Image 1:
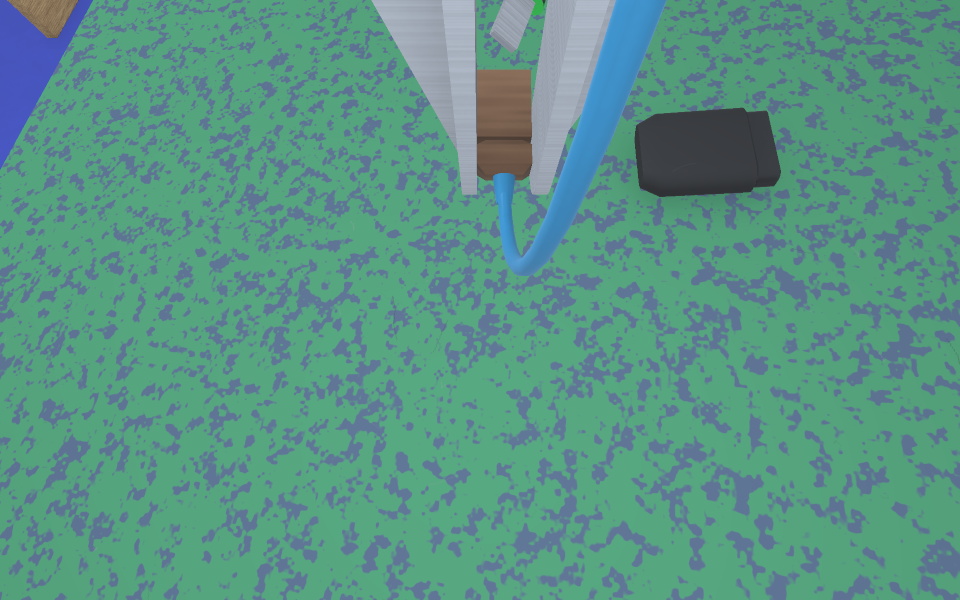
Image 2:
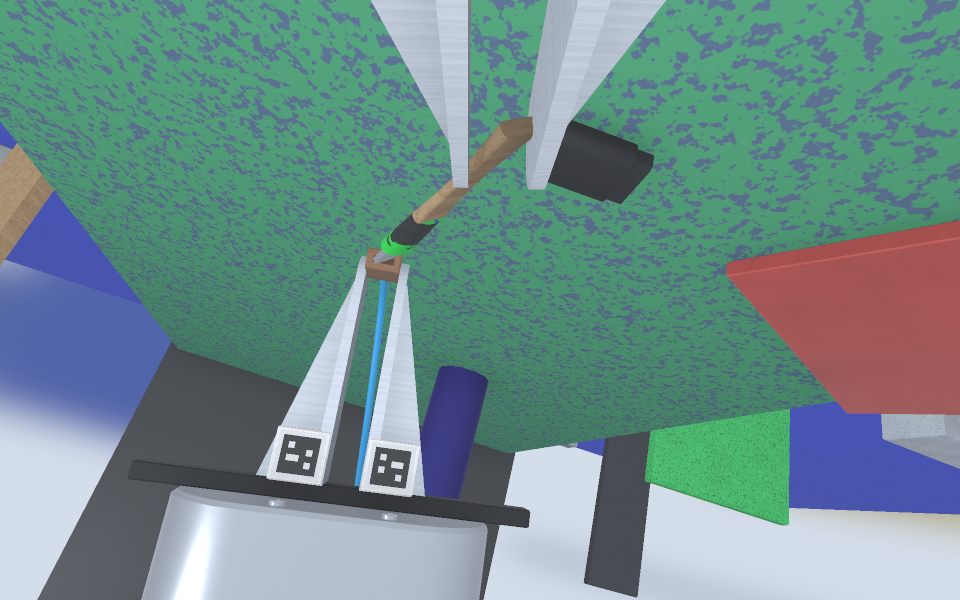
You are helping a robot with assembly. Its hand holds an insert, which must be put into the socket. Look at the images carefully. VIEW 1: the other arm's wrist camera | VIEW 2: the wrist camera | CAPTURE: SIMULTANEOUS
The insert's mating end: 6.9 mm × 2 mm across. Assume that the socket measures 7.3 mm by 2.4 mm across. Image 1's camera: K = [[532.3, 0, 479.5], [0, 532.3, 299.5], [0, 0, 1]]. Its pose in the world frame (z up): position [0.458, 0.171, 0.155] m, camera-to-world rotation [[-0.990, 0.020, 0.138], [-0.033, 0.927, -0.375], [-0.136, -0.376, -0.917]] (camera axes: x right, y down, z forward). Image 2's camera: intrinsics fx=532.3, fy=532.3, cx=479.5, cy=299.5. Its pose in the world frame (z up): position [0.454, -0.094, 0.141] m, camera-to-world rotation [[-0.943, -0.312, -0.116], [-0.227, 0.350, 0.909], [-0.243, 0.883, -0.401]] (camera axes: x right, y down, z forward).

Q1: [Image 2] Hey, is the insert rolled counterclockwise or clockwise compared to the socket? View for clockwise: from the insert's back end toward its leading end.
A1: counterclockwise

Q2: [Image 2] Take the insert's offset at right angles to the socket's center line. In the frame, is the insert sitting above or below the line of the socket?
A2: Below

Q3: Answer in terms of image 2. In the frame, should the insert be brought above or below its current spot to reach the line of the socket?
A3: Above

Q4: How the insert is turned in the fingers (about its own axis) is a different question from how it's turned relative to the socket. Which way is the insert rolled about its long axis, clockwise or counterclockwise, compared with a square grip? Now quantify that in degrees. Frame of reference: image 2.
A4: counterclockwise, 28°

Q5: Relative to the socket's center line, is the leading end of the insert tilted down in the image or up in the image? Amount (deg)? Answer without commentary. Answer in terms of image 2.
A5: down, 8°

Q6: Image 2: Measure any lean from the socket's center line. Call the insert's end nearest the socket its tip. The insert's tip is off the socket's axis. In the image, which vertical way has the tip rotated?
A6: Down
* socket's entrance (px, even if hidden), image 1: (503, 77)
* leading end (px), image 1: (503, 42)
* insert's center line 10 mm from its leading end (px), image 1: (515, 10)
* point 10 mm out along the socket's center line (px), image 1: (503, 37)
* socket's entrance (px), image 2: (383, 259)
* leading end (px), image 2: (382, 258)
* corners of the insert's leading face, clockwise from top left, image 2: (372, 258), (390, 253), (392, 258), (374, 264)
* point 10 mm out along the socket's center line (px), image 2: (383, 253)
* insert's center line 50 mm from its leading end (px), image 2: (448, 196)
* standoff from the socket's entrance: 8 mm
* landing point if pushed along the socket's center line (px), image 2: (383, 263)
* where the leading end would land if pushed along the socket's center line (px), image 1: (503, 74)
